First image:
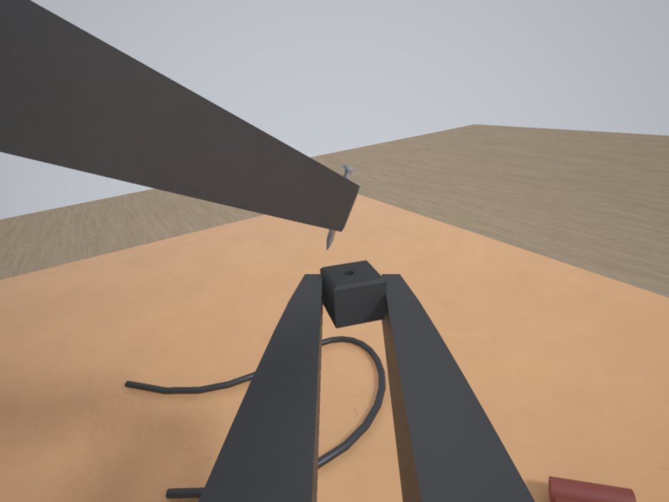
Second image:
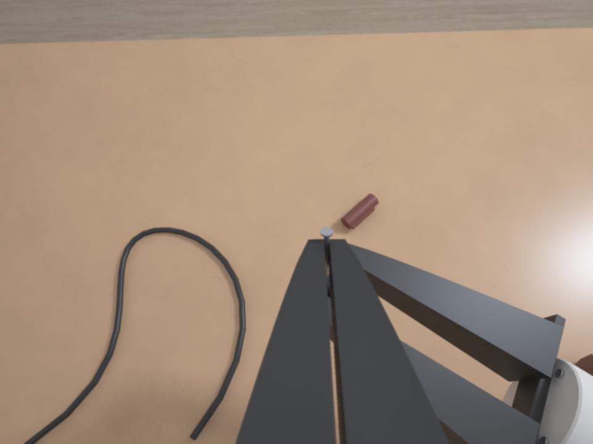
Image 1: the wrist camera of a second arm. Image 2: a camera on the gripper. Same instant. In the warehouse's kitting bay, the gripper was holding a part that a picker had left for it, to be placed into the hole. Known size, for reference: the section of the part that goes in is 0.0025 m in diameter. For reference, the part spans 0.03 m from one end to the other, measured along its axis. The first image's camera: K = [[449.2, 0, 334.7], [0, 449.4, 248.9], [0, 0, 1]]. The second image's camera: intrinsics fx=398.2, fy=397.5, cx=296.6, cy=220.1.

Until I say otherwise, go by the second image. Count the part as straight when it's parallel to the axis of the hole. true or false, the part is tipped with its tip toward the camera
true
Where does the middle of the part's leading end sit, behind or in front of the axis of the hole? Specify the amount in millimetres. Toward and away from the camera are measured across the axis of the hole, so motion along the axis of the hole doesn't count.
In front, 8 mm
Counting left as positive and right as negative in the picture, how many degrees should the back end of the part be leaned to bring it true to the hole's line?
-3°
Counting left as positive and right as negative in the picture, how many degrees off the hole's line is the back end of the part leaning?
3°
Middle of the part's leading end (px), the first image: x=327, y=250
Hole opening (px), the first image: x=348, y=273
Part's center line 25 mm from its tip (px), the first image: x=345, y=180
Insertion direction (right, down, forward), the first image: [0.06, 0.93, 0.36]
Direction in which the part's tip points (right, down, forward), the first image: [-0.26, 0.95, 0.16]
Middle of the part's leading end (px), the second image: x=326, y=278
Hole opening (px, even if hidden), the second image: x=325, y=270
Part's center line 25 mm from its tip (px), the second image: x=326, y=239
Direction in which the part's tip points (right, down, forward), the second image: [0.04, 0.76, 0.65]
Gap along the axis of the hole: 11 mm
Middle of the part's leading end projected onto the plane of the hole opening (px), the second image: x=325, y=286
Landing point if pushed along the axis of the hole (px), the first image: x=328, y=278
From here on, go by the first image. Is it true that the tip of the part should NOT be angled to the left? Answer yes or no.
yes
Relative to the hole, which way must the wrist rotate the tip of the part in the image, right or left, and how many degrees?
Right, 18 degrees
